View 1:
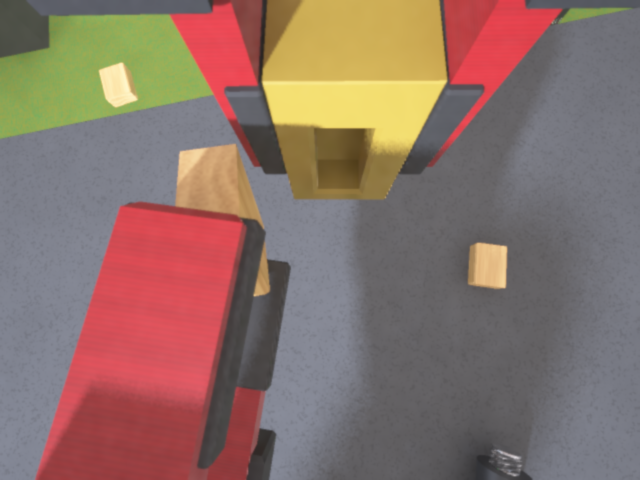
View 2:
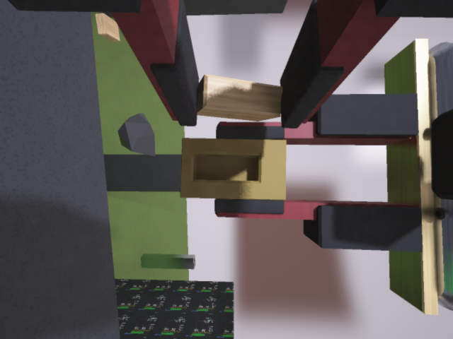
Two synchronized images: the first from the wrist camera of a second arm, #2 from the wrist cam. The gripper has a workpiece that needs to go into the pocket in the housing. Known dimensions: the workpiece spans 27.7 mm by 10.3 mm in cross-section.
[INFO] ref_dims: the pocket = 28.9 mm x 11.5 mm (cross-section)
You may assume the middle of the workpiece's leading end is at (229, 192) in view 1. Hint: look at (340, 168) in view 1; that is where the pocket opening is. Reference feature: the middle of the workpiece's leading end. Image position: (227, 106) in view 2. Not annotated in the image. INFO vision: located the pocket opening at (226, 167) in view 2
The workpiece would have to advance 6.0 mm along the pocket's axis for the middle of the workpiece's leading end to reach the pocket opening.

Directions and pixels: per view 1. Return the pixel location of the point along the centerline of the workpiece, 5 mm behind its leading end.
(229, 209)
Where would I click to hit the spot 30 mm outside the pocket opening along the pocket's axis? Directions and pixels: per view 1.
(341, 301)
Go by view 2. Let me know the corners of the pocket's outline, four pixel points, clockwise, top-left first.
(193, 153), (259, 155), (258, 181), (192, 179)
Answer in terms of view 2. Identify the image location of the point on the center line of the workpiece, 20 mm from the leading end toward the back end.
(245, 96)
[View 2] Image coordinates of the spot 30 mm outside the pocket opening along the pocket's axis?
(225, 159)
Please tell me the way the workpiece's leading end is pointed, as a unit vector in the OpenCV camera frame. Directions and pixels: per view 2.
[-0.28, -0.14, 0.95]
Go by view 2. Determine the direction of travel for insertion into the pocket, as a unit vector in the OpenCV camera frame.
[0.01, 0.06, 1.00]
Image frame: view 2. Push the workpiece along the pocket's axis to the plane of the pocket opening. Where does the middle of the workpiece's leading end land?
(227, 110)
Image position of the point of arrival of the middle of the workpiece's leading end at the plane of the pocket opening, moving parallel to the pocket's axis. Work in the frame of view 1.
(231, 167)
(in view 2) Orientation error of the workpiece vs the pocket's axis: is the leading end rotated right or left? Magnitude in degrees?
left, 16.7 deg
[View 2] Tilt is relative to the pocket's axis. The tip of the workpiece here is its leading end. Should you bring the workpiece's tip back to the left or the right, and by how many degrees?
The right, 16.7°
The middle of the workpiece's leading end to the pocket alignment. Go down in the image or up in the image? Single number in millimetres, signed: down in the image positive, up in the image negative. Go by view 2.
25.3
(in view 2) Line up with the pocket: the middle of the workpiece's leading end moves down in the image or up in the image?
down
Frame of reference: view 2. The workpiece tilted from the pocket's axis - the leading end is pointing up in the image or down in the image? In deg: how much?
up, 11.1 deg
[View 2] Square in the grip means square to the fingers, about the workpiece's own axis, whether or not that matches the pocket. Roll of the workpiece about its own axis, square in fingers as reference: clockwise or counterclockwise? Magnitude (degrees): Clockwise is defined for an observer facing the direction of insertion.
clockwise, 2.5 deg
